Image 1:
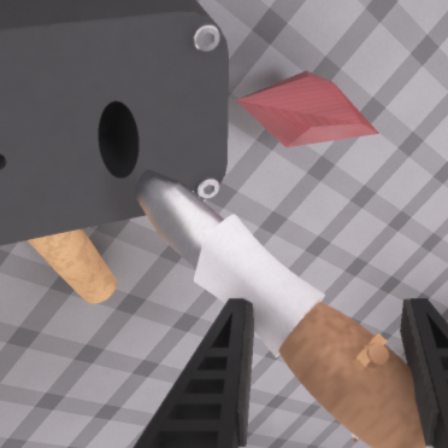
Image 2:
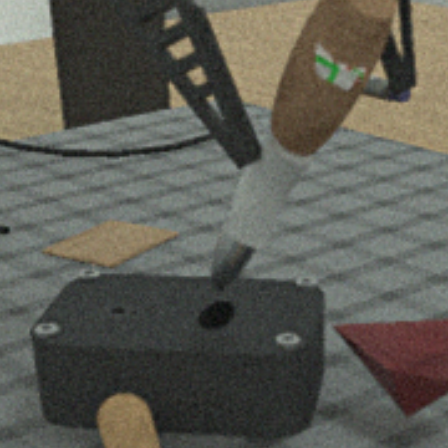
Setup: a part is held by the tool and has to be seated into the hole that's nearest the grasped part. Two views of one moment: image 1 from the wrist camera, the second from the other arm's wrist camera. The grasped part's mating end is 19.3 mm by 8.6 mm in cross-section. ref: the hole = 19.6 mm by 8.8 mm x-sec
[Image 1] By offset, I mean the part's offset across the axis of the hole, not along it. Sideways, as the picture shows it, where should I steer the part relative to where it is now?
Further left
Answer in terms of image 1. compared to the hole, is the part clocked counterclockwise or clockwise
counterclockwise
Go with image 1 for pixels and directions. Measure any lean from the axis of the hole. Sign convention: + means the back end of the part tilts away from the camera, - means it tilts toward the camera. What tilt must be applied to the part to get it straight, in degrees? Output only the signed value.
-28
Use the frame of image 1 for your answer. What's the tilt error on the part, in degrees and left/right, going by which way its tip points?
20° left
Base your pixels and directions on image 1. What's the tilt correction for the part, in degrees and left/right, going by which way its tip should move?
20° right
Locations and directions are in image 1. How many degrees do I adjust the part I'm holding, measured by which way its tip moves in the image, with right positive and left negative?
20°
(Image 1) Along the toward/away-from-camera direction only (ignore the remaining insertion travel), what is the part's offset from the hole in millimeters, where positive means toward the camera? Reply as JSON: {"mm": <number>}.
{"mm": -4.8}
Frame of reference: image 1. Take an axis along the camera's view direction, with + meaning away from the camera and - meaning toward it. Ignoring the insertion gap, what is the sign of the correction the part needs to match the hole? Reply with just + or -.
-
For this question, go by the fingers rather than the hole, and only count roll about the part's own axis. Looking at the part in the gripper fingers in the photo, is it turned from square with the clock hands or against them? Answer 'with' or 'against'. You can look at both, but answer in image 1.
with
